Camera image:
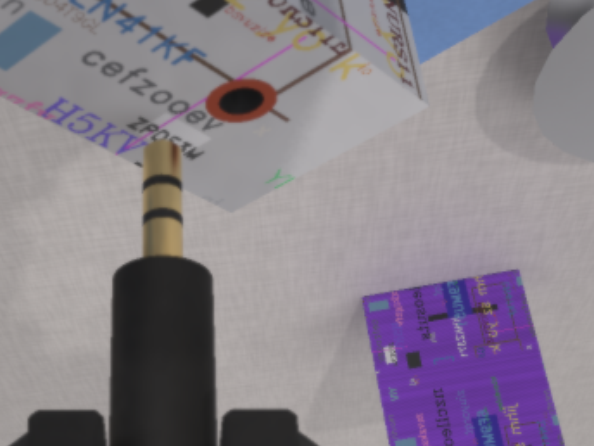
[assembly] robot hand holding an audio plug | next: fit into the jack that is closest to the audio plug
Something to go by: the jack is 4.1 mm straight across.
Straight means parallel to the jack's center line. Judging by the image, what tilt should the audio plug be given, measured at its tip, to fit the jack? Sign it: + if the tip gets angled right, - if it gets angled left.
-5°
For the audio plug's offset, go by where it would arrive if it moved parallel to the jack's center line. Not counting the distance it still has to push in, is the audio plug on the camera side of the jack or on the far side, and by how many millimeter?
On the far side, 2.1 mm.
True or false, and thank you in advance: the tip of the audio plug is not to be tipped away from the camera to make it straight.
True
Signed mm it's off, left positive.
7.6 mm
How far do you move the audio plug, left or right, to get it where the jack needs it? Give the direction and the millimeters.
7.6 mm right
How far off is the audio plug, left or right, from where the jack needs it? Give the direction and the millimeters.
7.6 mm left
